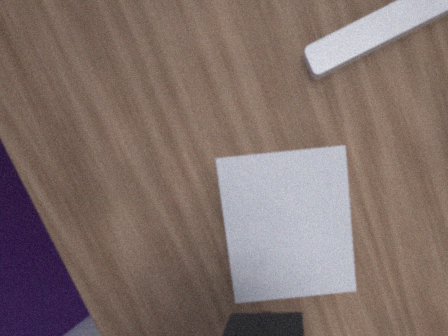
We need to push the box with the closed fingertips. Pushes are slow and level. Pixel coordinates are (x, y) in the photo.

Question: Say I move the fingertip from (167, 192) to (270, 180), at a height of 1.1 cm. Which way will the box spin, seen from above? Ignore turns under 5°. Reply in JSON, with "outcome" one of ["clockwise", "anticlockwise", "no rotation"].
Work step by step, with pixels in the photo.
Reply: In the photo, it goes mostly right.
The center of mass is at (288, 224).
The push's line passes above the center of mass.
Pushing right, above the center of mass, turns it clockwise.
Answer: {"outcome": "clockwise"}
